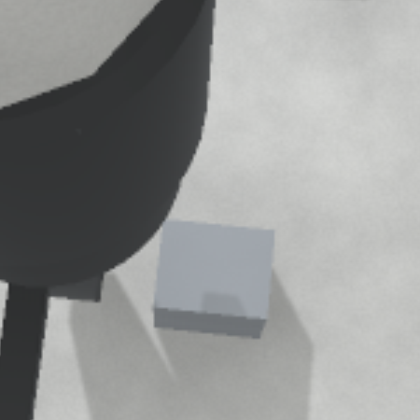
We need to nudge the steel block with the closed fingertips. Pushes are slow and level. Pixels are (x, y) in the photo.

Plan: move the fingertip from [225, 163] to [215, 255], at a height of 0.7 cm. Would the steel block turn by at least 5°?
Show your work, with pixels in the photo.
In the photo, it goes mostly down.
The center of mass is at [212, 280]. Projected to the push's height, it's at [211, 286].
The push's line passes through the center of mass.
Pushing down, through the center of mass, slides it with almost no turn.
Answer: No.
